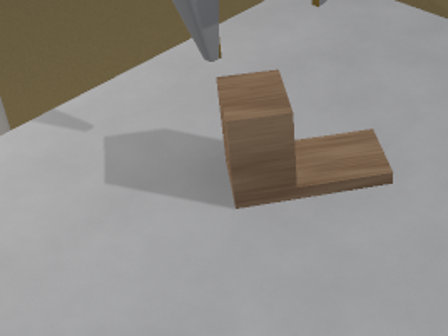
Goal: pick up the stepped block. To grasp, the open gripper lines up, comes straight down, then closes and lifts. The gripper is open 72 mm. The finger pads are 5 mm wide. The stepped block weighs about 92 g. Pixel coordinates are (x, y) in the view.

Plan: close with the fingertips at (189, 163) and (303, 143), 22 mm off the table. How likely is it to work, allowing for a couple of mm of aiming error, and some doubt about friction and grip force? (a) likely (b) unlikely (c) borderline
a
